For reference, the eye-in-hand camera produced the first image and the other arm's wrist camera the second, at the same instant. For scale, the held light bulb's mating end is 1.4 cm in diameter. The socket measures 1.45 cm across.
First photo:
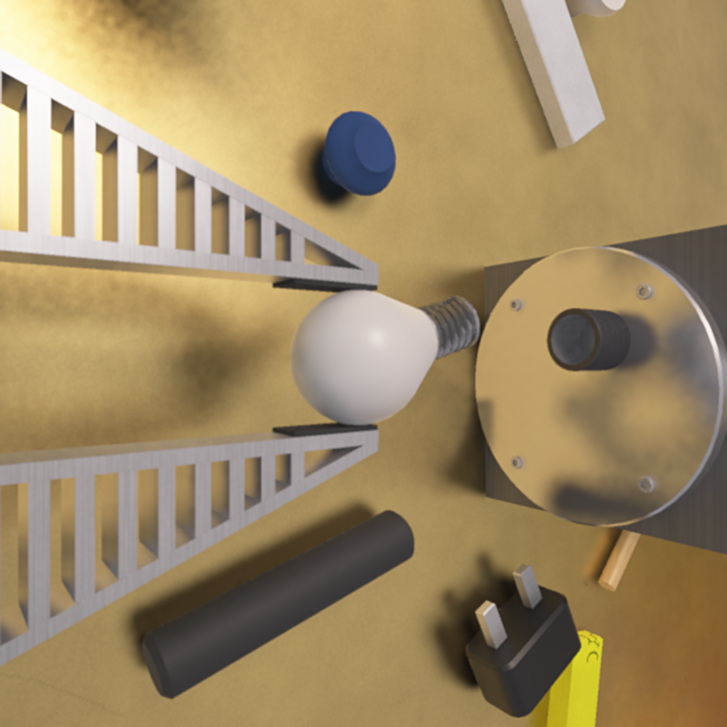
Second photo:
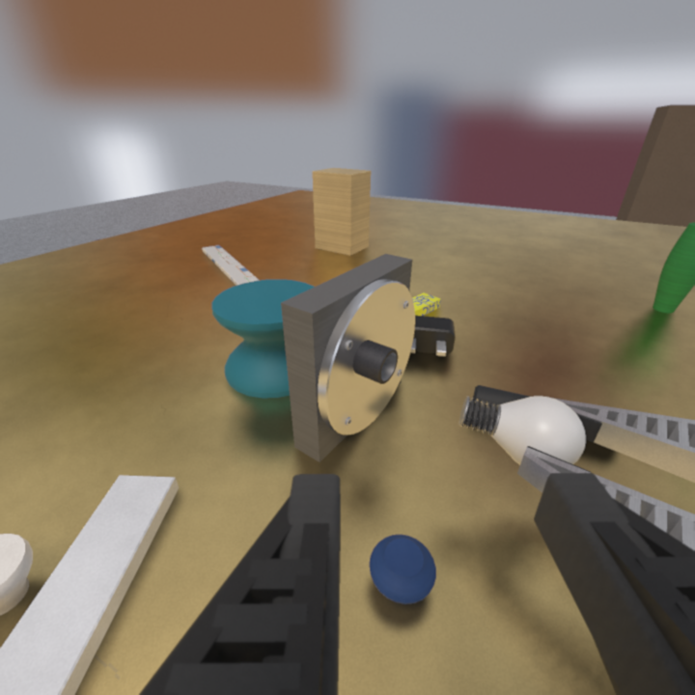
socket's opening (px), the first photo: [572, 339]
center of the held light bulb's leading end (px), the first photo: [462, 321]
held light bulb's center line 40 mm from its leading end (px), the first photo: [328, 367]
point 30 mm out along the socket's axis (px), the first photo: [502, 337]
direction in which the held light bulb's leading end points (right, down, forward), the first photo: [0.83, -0.29, 0.48]
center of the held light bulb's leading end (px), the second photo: [462, 410]
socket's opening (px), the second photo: [388, 366]
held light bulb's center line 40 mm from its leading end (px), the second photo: [561, 440]
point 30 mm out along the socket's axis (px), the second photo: [446, 389]
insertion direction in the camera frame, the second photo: [-0.81, -0.31, 0.50]
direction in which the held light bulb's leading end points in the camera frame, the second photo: [-0.94, -0.26, 0.23]
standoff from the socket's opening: 39.8 mm
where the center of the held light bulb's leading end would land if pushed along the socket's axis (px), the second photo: [384, 378]
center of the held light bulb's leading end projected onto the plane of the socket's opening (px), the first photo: [558, 326]

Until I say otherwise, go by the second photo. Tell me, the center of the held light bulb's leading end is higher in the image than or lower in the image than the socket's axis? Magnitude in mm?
lower, 6.1 mm

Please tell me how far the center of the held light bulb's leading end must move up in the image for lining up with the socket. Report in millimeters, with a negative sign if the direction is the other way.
6.1

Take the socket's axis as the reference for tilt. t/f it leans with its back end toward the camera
false

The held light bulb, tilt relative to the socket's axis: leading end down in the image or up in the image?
down

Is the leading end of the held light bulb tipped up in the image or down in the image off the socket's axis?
down

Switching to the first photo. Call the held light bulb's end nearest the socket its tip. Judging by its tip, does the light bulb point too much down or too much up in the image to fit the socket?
up

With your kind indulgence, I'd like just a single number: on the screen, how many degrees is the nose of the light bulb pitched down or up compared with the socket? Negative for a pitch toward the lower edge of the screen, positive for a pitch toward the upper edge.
+17°

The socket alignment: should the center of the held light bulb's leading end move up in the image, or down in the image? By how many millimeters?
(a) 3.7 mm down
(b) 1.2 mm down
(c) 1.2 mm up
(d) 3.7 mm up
a

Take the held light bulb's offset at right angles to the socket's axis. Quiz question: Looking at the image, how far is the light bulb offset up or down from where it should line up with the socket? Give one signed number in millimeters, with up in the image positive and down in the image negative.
+3.7 mm
